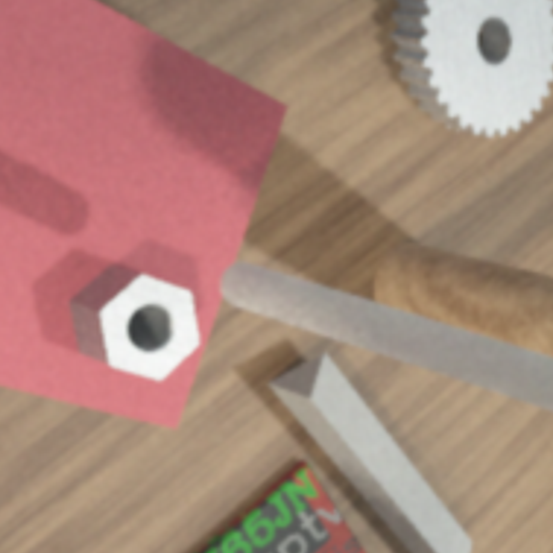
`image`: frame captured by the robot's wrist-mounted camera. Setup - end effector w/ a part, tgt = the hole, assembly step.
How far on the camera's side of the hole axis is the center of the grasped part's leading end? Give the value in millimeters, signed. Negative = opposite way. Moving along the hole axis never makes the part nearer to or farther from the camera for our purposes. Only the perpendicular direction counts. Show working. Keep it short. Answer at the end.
Tip at [240, 284], hole at [151, 328]
Gap along the axis ≈ 10.6 mm
Pushed straight in, it lands at [189, 267]
Its miss has a component of 16.7 px further from the camera
Scale that way ≈ 6.95 px/mm
Offset = 16.7 / 6.95 = 2.4 mm
Answer: -2.4
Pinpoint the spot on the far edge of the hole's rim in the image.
[172, 334]
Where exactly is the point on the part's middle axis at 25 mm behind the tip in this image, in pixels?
[372, 326]
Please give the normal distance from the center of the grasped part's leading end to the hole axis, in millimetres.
9.8 mm
